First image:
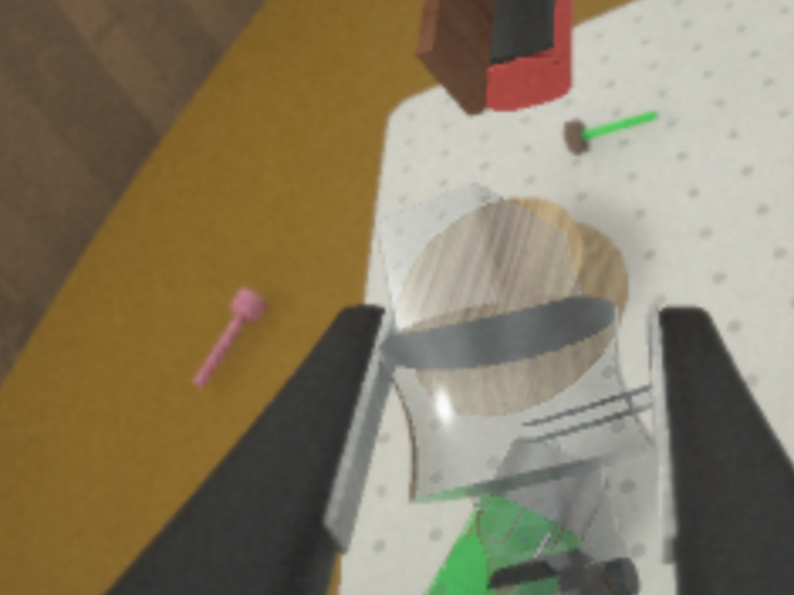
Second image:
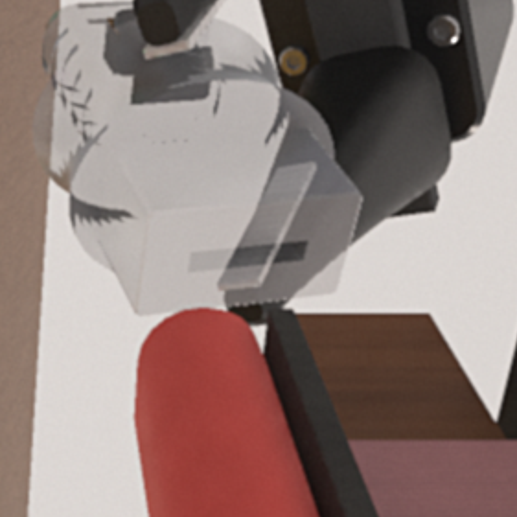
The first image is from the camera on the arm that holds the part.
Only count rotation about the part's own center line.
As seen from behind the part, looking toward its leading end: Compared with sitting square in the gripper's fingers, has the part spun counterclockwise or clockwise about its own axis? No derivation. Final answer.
Counterclockwise
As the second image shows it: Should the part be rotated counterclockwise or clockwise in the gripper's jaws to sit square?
Counterclockwise
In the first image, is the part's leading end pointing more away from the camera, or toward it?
Away
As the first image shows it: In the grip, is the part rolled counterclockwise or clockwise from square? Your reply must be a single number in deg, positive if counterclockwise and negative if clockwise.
+21
